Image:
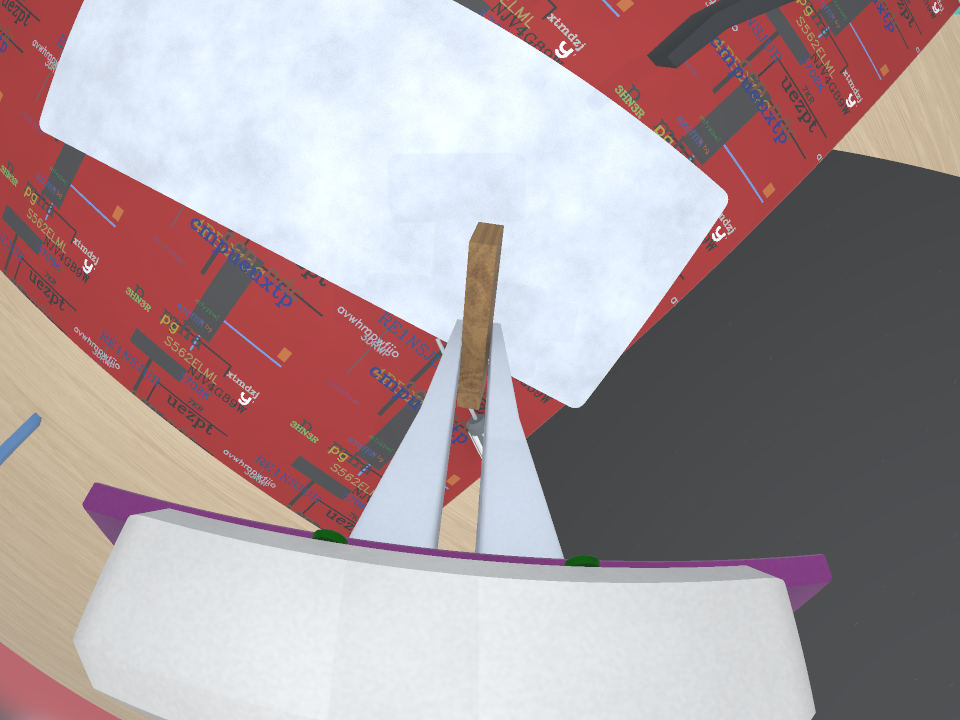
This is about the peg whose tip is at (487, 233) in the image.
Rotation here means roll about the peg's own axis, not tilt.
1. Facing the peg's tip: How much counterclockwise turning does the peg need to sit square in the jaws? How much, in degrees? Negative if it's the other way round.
7
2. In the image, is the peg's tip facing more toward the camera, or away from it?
toward
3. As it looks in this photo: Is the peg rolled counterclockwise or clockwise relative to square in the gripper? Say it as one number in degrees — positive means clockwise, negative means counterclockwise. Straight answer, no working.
7
